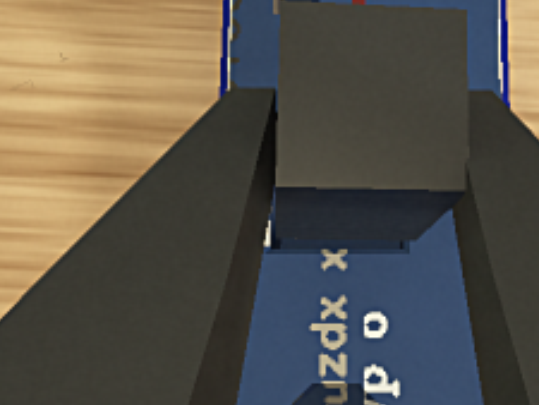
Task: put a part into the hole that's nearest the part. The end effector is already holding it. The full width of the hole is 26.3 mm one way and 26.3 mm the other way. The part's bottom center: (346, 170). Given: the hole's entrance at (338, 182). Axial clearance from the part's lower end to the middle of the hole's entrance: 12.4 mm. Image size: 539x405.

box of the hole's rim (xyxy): [269, 118, 404, 248]
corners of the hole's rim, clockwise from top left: (273, 118), (403, 119), (404, 248), (269, 248)
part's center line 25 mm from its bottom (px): (358, 139)
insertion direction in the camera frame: [-0.06, 0.23, 0.97]
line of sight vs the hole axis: 12°
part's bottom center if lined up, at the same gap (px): (336, 169)
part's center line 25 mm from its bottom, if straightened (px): (344, 136)
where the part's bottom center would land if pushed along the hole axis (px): (348, 184)
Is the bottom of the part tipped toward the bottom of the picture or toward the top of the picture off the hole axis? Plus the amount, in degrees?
1° up
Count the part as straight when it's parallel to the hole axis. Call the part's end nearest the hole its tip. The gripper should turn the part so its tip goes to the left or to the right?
So the tip goes to the right.
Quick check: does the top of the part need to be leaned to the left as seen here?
Yes.
